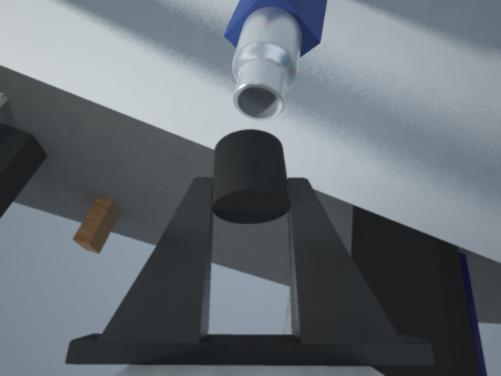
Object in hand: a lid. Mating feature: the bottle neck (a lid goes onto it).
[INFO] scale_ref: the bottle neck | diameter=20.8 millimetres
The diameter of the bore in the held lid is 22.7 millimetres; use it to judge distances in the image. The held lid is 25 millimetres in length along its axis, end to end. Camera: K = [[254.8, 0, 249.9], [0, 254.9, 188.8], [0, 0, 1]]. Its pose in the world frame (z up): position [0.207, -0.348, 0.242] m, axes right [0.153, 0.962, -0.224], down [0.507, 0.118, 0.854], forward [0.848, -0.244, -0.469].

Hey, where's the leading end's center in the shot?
(248, 152)

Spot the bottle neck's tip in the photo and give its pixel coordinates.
(257, 103)

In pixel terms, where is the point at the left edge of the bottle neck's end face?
(234, 98)

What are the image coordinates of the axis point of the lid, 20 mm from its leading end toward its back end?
(251, 197)

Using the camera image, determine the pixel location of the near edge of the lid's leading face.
(252, 128)

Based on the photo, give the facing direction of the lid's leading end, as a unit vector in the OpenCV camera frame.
[-0.05, -0.86, 0.51]

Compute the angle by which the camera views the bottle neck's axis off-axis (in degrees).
46 degrees

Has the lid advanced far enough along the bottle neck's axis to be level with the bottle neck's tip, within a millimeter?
no

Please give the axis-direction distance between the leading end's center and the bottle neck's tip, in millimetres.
20 mm

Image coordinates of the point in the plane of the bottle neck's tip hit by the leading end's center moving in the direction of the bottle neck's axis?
(256, 114)

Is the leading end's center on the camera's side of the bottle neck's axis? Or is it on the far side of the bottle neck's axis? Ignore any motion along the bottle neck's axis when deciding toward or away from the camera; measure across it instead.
far side

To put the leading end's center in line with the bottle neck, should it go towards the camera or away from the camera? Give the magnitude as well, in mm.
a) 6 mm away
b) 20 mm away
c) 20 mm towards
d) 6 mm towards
d

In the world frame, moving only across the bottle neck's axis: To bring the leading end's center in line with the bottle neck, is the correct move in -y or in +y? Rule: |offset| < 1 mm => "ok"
+y

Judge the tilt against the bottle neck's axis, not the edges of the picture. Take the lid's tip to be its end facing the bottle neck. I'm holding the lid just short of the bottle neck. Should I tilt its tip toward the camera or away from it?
Toward the camera.

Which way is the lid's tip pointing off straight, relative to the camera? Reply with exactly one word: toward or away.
away

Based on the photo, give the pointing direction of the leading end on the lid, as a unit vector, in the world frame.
[-0.01, -0.27, -0.96]

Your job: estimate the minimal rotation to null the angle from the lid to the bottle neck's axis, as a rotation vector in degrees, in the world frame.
[13, 3, -1]

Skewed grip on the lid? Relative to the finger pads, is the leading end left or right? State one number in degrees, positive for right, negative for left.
-3

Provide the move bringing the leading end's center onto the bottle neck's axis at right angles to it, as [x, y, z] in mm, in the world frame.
[-6.2, 1.5, 0.3]

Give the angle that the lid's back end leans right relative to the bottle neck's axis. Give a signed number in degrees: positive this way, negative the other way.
11

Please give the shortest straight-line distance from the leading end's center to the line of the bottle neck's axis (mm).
6 mm
